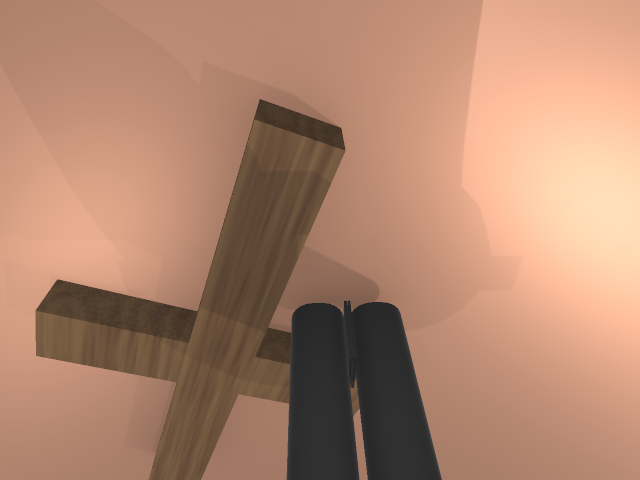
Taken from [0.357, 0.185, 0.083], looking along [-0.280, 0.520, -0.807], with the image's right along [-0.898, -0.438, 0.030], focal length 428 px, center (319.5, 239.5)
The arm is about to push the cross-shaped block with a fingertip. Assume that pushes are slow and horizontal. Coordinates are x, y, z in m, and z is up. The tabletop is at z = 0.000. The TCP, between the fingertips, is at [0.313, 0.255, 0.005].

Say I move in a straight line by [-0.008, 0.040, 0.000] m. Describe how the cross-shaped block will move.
It slides, and turns clockwise by about 30° (seen from above).

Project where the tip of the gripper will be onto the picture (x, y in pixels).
[310, 404]

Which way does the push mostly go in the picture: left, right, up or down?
down

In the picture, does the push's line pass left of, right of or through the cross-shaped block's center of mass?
Right of it
